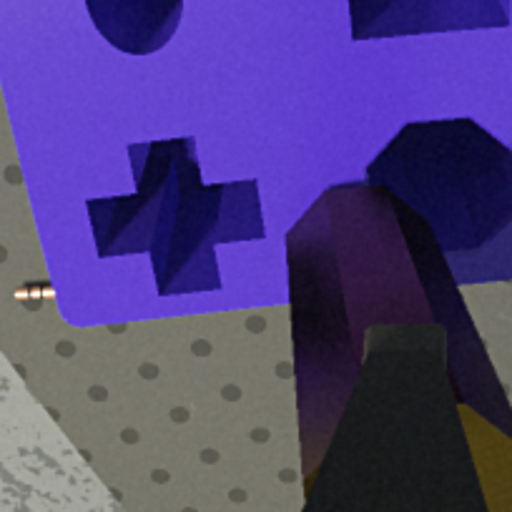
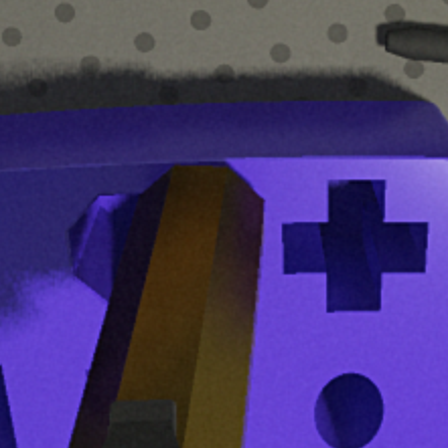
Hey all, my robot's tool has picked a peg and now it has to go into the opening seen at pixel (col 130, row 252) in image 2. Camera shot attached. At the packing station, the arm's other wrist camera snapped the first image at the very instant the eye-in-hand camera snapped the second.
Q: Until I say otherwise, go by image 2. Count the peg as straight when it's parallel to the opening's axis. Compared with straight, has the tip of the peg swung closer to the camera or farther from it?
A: closer
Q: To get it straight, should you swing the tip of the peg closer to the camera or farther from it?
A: farther
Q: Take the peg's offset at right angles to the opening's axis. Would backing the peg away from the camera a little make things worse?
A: No
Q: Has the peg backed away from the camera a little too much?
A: No
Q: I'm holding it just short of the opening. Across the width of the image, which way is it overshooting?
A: To the right.
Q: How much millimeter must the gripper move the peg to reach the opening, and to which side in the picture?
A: 16.8 mm to the left
